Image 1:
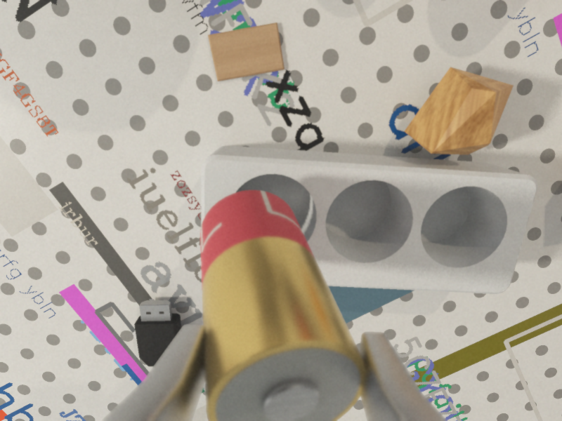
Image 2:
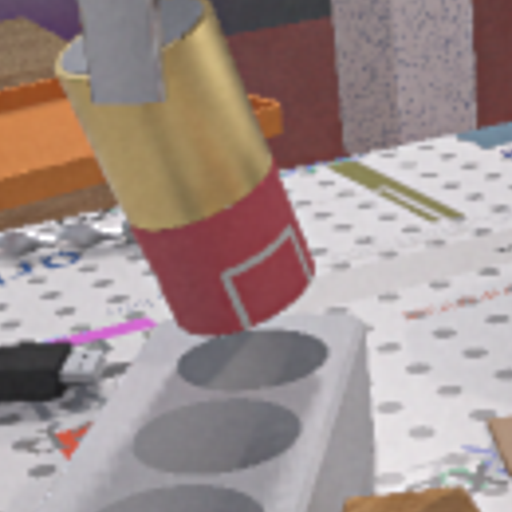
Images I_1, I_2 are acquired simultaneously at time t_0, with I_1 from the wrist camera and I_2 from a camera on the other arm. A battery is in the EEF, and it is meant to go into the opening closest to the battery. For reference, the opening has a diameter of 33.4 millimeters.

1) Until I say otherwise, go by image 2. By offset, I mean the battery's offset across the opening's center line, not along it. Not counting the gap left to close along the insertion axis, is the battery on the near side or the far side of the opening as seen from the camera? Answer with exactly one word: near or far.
far
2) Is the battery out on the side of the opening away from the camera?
Yes
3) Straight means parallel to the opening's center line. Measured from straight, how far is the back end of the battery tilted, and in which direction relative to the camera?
9°, toward the camera
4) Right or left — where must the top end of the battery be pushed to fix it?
It must be pushed to the right.
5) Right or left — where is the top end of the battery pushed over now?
It is pushed over to the left.
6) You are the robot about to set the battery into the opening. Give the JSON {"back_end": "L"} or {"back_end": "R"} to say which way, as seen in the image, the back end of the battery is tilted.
{"back_end": "L"}
